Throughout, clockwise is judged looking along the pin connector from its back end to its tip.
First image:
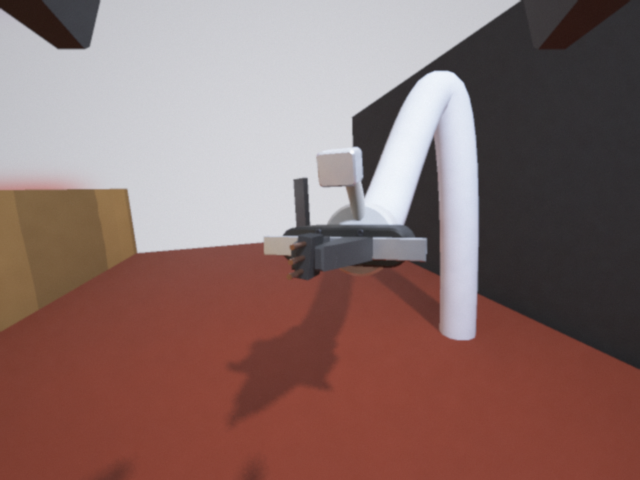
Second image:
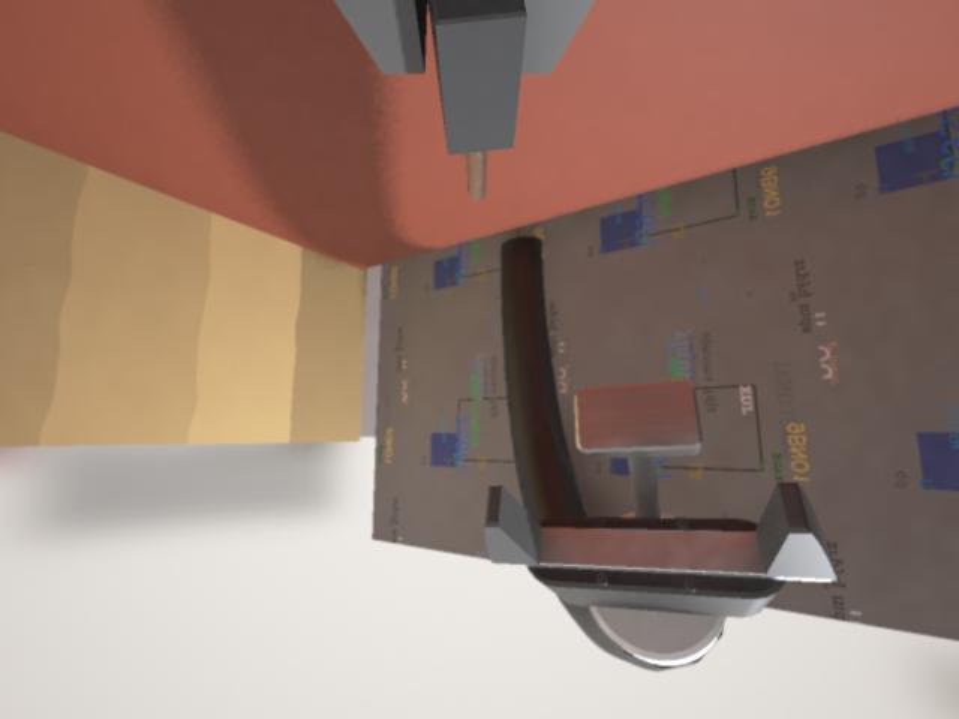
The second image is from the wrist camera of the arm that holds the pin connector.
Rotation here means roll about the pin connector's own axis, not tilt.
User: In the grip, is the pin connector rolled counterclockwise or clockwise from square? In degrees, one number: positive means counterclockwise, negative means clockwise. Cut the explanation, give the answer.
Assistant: 7
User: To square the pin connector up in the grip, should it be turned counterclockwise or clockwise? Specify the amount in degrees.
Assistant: clockwise, 7°
